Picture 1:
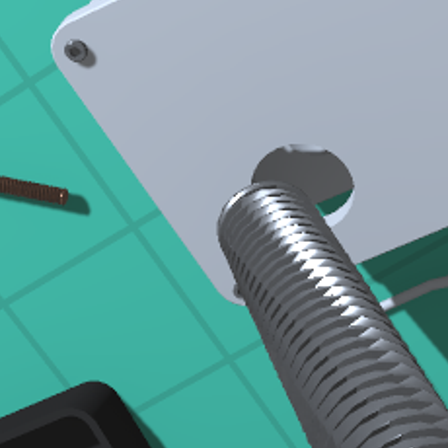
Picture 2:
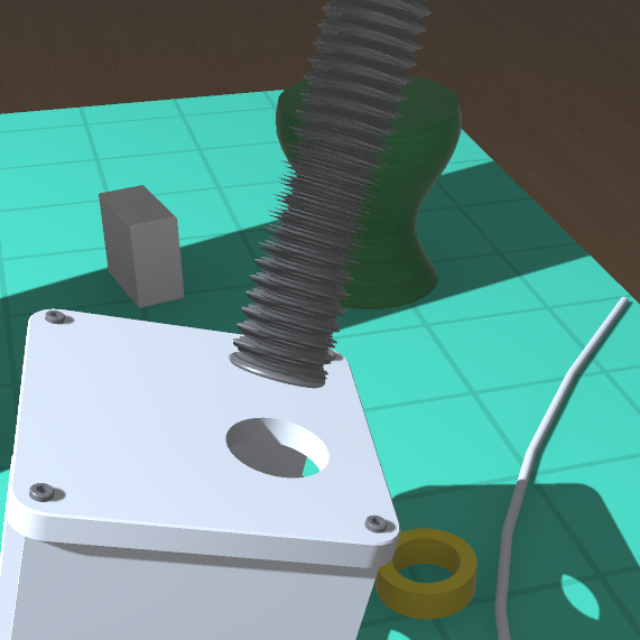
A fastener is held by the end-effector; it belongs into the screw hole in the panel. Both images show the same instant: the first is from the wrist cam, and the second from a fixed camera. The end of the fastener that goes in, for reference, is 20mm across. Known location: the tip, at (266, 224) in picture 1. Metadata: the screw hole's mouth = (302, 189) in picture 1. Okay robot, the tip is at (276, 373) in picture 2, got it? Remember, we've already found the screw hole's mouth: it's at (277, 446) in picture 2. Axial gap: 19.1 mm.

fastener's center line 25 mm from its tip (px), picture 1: (301, 287)
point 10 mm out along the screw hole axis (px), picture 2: (288, 406)
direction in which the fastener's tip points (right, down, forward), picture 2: [-0.28, 0.95, 0.17]
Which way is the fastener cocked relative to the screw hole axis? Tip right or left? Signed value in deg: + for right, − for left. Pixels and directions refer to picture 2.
-1
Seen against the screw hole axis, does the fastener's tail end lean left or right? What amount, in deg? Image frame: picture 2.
1 degree right
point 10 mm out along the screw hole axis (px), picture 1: (298, 213)
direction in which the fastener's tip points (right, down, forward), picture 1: [-0.41, -0.45, 0.80]
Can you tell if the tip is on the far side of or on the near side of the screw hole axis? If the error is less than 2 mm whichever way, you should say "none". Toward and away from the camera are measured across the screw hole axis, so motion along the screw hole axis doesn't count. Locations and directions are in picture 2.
near side
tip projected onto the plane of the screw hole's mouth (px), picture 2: (256, 454)
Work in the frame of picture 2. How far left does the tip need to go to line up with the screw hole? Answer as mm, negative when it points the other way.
-3.8
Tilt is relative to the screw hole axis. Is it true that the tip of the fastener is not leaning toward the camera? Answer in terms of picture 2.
No
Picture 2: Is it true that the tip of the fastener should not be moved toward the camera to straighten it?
Yes
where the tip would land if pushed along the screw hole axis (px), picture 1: (277, 177)
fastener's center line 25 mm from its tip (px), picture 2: (311, 248)
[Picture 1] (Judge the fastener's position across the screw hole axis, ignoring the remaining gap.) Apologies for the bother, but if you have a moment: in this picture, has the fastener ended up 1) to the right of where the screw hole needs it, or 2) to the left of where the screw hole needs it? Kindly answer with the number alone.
2
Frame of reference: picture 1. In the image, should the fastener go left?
No
